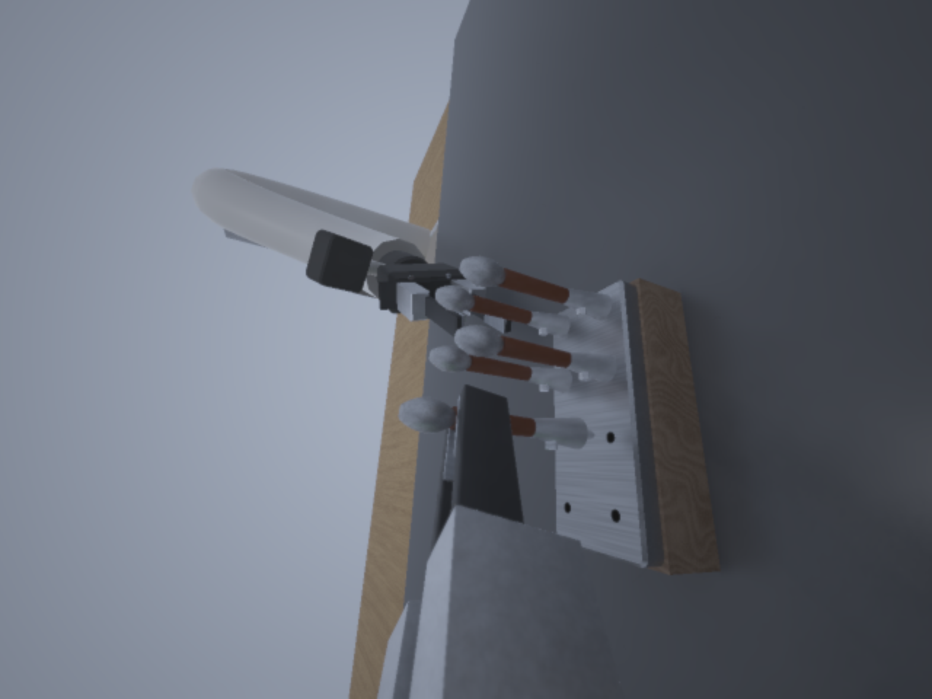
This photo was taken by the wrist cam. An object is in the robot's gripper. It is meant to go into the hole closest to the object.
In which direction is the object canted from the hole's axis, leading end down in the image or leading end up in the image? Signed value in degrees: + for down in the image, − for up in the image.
0

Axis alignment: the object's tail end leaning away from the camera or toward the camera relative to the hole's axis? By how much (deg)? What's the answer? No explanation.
0 degrees
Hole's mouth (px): (610, 437)
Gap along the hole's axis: 8.5 mm

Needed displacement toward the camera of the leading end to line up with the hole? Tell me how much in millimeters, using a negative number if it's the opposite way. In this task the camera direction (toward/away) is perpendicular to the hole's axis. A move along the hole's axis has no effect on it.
+0.1
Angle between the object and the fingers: 73 degrees
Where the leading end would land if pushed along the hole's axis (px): (610, 437)
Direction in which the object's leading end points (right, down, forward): [0.90, 0.19, 0.38]
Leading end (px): (592, 435)
